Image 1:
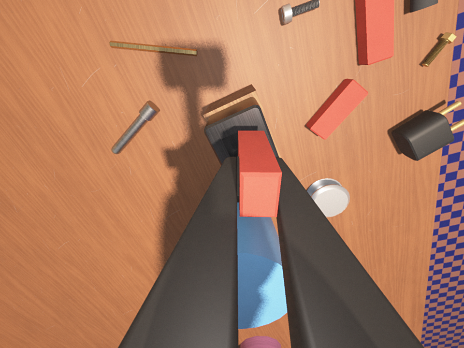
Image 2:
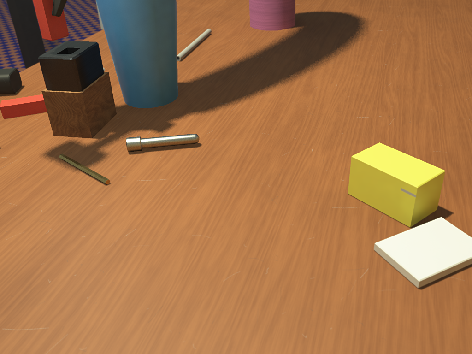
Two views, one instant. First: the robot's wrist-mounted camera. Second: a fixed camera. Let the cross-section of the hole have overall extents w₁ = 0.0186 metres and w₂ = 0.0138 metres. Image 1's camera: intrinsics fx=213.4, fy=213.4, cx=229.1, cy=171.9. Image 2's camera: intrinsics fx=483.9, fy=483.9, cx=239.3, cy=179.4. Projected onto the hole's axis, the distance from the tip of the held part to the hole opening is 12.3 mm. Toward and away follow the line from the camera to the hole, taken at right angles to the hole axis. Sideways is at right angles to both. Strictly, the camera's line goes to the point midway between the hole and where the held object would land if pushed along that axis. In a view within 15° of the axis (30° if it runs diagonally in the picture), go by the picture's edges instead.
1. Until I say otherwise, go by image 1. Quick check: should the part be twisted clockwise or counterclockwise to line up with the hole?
counterclockwise

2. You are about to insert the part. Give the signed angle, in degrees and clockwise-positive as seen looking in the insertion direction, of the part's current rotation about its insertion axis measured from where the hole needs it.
+24°

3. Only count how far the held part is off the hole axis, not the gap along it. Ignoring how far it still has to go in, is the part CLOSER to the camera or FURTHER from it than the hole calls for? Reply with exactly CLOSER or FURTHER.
CLOSER

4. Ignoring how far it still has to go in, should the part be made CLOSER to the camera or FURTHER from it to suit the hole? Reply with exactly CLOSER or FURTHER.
FURTHER
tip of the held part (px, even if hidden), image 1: [250, 146]
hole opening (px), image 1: [238, 148]
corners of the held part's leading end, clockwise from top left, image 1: [240, 132], [261, 132], [259, 160], [239, 160]
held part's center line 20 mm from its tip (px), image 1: [253, 162]
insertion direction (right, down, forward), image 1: [0.02, -0.46, 0.89]
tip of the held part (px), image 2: [56, 37]
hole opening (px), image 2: [68, 50]
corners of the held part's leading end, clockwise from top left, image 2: [44, 39], [59, 34], [67, 36], [52, 41]
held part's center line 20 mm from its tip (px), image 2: [50, 14]
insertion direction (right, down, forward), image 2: [0.04, 0.85, 0.53]
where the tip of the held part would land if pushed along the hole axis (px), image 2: [59, 51]
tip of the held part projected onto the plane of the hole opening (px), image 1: [248, 139]
